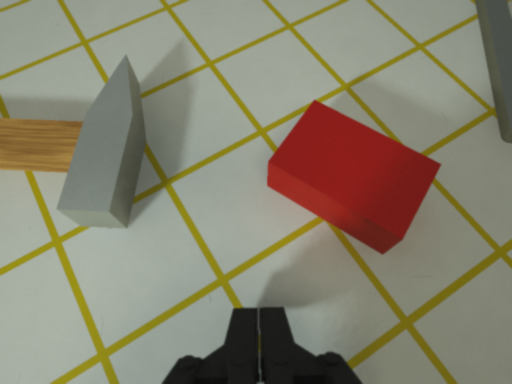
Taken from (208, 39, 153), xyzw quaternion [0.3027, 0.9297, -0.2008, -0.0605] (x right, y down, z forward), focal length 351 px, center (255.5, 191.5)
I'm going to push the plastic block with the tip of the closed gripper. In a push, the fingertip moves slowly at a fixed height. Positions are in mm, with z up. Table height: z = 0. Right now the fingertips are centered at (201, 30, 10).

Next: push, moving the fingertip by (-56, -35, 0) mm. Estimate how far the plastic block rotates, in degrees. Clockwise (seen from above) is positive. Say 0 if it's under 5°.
21
